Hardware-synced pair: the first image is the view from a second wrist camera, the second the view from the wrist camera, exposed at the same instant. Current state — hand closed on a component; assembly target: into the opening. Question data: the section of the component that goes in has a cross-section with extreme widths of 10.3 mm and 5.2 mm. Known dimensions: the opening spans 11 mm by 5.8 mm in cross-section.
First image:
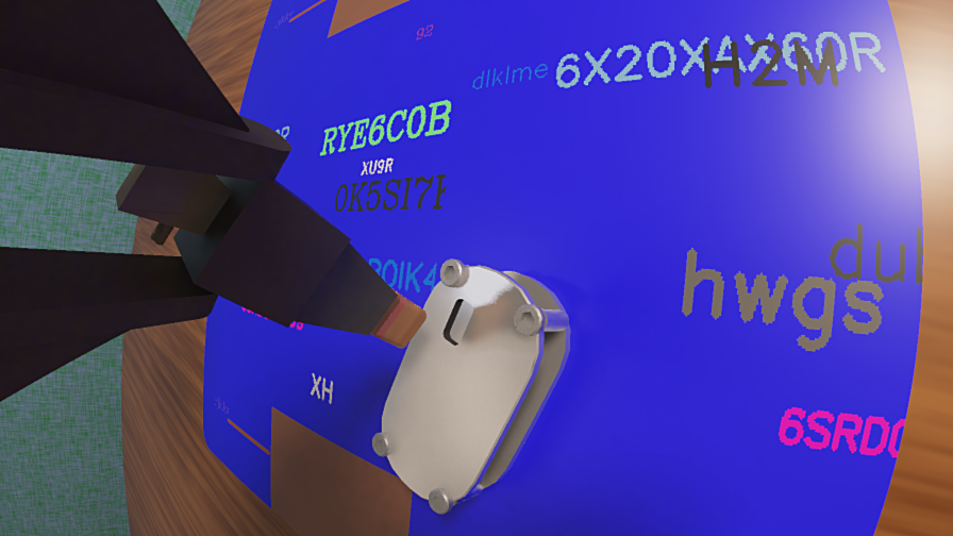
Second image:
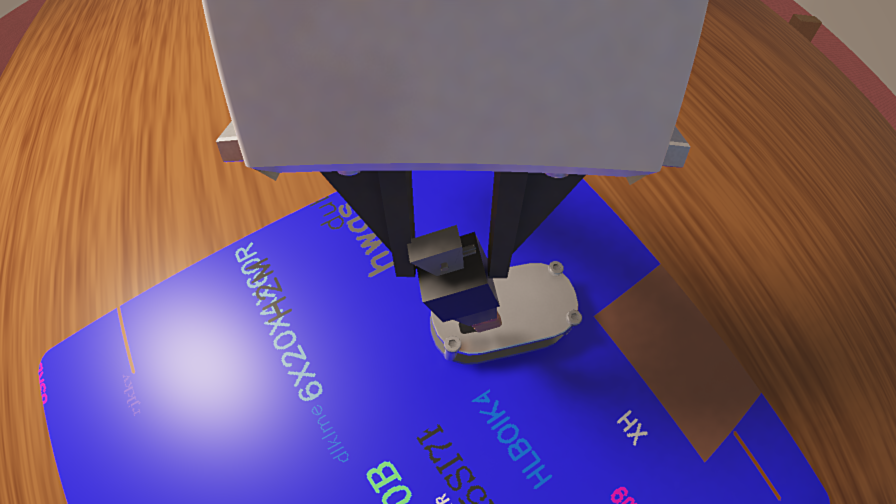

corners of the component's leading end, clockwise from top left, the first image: [415, 304], [428, 315], [403, 350], [390, 338]
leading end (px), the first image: [409, 327]
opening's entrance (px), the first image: [457, 322]
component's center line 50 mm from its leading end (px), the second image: [453, 273]
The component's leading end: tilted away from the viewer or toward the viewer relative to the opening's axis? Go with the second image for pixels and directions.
away
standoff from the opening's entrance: 10.7 mm
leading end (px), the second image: [488, 323]
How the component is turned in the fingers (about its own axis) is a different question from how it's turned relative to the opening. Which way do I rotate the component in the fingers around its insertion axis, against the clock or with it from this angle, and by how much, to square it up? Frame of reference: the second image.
With the clock, 12°
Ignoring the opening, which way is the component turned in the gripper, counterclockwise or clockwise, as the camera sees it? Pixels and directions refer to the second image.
It's turned counterclockwise in the gripper.
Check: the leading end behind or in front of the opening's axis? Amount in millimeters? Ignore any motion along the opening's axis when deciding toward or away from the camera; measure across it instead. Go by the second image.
in front, 1.5 mm
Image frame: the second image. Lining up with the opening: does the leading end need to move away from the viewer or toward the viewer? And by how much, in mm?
away, 1.5 mm
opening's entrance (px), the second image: [472, 325]
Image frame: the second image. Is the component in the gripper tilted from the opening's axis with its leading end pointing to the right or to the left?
right
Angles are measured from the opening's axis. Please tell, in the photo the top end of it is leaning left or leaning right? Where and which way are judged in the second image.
left
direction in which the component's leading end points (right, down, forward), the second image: [0.27, 0.43, 0.86]
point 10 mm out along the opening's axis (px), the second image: [475, 316]
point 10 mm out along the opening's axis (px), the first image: [429, 321]
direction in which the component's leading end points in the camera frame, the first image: [0.42, 0.40, 0.81]
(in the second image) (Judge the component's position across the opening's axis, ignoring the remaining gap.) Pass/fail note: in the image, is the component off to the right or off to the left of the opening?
Off to the right
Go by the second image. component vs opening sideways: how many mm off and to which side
5.5 mm, right
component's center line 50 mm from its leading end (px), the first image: [236, 224]
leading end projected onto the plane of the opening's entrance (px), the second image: [484, 333]
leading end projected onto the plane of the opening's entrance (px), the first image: [440, 327]
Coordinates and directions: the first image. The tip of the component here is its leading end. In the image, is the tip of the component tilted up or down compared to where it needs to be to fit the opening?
down
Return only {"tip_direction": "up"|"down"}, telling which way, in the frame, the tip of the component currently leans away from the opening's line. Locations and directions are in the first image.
{"tip_direction": "down"}
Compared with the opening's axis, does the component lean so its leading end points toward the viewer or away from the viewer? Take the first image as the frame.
away
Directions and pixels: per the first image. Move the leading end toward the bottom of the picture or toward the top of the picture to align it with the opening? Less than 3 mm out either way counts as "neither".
neither
